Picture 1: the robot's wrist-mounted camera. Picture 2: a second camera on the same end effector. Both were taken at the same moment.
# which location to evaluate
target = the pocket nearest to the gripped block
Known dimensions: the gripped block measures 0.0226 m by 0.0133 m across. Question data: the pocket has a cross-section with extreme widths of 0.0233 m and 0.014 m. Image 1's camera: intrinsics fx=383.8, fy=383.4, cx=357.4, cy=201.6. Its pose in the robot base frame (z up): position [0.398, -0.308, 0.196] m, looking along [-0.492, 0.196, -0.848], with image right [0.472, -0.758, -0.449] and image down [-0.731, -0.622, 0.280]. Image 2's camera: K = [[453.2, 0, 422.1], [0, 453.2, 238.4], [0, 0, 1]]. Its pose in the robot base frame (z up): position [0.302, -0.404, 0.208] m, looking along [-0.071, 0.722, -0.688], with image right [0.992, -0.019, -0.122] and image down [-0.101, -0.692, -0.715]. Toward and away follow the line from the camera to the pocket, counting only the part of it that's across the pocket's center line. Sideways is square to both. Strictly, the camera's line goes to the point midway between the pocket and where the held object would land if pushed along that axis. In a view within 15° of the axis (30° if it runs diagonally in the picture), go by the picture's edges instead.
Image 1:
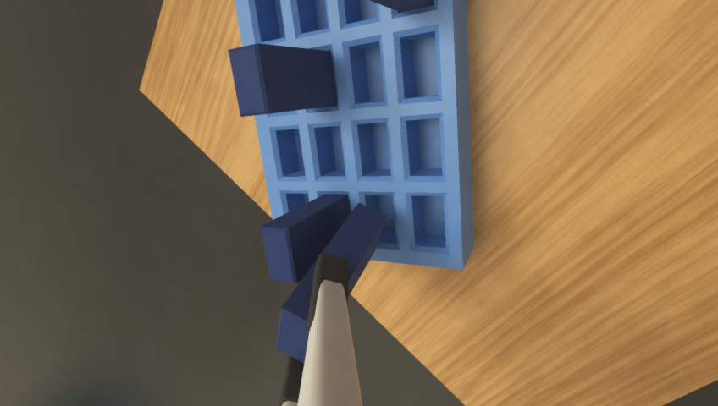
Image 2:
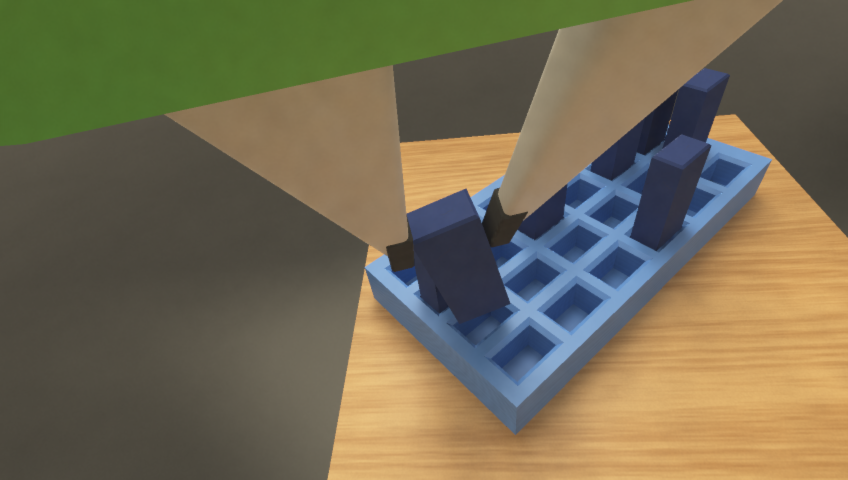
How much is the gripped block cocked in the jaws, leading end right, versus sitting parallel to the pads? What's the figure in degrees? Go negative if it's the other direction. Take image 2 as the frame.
+13
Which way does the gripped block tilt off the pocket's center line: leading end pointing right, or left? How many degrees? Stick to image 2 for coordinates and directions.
10° right
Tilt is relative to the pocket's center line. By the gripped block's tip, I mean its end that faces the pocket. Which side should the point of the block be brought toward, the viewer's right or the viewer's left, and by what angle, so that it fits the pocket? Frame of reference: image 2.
The viewer's left, 10°
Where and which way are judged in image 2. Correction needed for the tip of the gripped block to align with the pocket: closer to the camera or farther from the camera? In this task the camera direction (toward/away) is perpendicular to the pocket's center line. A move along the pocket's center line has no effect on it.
Closer
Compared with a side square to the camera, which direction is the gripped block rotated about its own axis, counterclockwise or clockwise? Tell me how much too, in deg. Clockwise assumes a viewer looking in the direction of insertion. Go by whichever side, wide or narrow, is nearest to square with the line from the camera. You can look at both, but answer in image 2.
4° clockwise
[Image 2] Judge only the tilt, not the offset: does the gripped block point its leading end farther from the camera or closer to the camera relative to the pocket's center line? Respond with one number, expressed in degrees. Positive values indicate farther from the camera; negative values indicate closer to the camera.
+11
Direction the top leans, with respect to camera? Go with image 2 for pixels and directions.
Toward the camera.
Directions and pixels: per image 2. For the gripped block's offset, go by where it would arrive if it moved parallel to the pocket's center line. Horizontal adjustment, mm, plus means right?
0.9 mm
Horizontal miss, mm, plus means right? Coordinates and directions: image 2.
-0.9 mm
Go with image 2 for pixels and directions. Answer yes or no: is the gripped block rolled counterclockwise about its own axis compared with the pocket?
No
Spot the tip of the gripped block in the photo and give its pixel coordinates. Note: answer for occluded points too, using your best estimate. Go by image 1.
(367, 226)
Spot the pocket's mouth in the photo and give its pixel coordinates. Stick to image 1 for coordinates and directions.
(379, 220)
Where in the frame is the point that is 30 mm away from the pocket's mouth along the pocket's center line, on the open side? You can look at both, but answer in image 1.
(347, 245)
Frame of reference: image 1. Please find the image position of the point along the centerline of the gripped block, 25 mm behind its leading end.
(343, 263)
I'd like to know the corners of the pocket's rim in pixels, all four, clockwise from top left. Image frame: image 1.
(362, 195), (391, 196), (395, 245), (367, 243)
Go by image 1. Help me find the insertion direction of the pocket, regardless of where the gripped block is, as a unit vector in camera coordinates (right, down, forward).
[0.45, -0.28, 0.85]
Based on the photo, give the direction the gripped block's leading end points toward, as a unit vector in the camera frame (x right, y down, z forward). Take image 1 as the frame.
[0.39, -0.52, 0.76]
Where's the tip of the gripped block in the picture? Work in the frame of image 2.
(480, 301)
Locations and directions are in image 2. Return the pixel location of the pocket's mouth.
(483, 316)
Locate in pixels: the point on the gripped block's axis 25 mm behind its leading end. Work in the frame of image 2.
(466, 272)
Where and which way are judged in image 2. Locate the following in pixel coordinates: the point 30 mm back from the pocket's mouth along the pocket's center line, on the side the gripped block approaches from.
(480, 269)
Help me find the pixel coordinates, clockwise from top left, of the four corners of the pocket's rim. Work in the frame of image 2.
(452, 322), (490, 292), (513, 310), (475, 342)
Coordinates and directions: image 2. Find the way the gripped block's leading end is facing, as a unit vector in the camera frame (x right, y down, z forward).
[0.31, 0.55, 0.78]
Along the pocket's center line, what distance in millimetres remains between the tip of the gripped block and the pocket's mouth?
8.7 mm
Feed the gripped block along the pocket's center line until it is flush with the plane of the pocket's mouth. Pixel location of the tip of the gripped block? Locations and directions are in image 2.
(480, 314)
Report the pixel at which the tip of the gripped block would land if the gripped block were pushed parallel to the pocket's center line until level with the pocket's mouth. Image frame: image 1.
(375, 220)
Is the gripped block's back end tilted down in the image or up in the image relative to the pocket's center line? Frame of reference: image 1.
Down
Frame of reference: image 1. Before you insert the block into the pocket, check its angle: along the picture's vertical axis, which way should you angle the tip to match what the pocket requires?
Down
